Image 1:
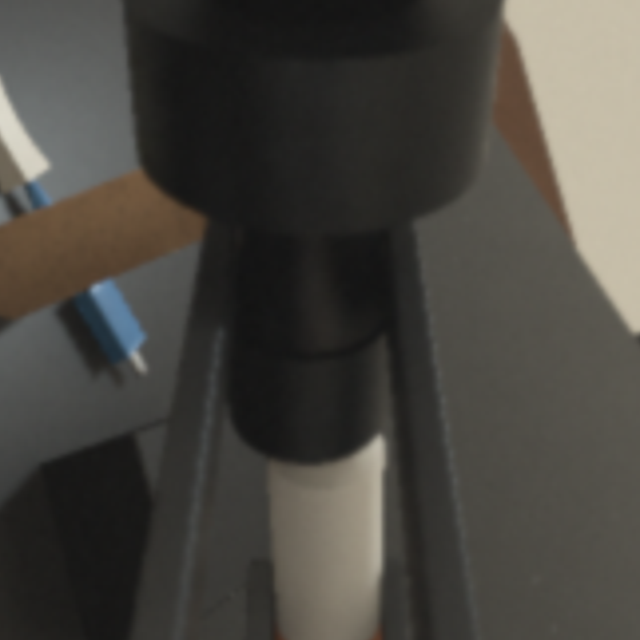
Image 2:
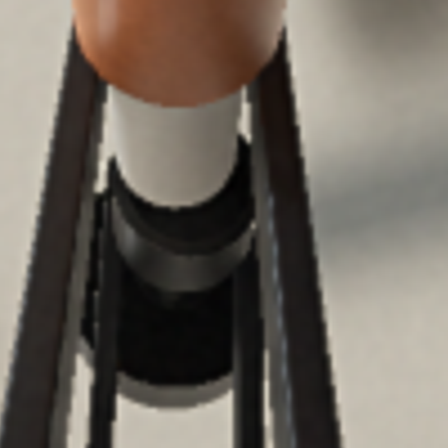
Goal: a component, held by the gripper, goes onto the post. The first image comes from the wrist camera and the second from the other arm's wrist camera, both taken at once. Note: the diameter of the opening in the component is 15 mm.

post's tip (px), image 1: (324,432)
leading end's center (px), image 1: (308,405)
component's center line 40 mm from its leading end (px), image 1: (313,95)
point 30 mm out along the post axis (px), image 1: (319,220)
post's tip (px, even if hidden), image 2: (176,155)
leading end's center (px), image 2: (189,180)
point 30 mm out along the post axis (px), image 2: (174,233)
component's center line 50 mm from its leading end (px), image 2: (173,295)
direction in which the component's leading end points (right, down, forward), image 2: [0.07, -0.56, -0.83]
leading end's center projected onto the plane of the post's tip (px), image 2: (190,164)
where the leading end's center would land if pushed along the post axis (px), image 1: (309,439)

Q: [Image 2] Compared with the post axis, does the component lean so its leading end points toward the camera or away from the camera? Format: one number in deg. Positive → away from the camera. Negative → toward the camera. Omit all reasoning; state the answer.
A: 1.1

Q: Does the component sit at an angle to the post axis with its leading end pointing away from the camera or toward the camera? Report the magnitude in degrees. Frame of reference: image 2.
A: away, 1.1°

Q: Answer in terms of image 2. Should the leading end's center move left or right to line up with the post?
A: left

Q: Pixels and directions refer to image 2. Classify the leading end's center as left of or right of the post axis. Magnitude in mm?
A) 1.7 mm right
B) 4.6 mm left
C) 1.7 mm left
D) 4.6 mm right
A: A

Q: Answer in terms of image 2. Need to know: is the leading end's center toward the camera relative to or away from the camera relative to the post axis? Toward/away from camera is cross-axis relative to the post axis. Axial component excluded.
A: toward

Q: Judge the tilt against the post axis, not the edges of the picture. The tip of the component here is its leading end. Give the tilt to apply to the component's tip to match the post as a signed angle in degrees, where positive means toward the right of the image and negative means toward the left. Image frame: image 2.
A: -2.0°

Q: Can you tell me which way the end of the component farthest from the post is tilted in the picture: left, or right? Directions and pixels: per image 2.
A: Left
